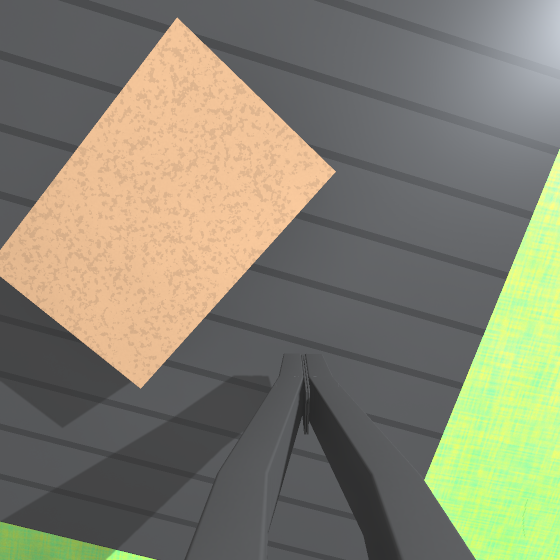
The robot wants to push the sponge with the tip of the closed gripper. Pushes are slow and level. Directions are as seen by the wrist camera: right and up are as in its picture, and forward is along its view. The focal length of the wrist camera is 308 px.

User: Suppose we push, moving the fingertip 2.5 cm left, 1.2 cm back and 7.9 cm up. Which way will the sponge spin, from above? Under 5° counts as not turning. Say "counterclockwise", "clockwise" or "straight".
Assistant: counterclockwise

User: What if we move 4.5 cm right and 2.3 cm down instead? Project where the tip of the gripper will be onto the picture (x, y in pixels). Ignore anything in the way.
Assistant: [404, 423]
